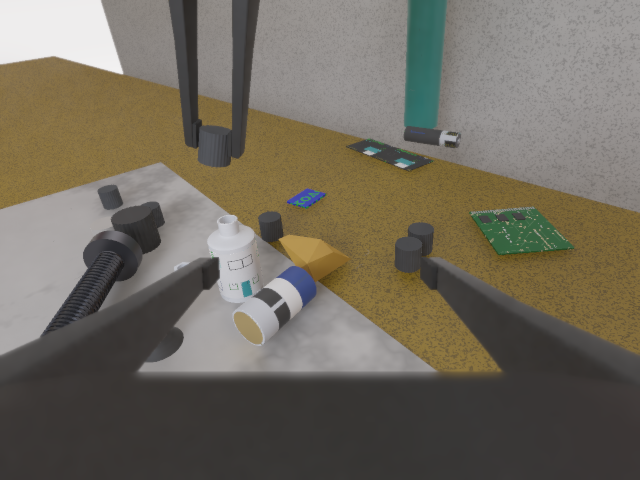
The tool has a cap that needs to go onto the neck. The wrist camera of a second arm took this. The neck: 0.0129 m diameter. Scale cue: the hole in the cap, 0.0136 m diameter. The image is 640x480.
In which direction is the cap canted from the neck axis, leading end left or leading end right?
Left

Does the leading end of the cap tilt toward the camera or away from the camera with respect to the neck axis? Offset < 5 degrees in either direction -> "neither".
neither

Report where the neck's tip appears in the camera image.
[227, 219]

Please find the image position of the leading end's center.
[214, 161]

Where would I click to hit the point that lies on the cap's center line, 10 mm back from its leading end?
[215, 145]

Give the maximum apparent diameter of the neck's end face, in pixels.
21 px

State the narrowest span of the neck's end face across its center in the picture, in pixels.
9 px

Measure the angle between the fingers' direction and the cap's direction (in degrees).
11 degrees

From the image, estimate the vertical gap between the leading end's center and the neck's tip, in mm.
39 mm

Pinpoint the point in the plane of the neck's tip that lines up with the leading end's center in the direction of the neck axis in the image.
[227, 219]

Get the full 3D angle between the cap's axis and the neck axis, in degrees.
16 degrees
